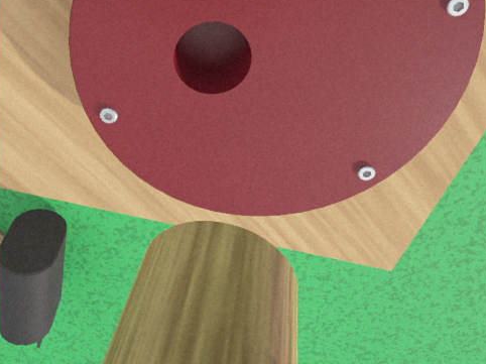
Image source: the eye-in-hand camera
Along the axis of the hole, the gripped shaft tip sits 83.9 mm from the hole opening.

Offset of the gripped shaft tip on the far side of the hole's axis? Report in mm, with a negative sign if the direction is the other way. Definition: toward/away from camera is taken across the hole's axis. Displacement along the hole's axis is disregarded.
-0.1
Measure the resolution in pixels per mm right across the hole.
3.3
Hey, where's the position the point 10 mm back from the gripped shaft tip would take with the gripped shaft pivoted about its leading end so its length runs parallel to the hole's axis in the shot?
(218, 343)
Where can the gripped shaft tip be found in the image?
(217, 280)
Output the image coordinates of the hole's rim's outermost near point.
(211, 21)
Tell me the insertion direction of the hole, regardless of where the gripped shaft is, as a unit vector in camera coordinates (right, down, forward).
[0.07, -0.50, 0.86]
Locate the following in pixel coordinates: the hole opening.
(212, 59)
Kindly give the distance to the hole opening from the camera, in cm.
14.2 cm
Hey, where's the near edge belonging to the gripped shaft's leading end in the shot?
(216, 221)
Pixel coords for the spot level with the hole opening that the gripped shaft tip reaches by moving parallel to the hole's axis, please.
(212, 59)
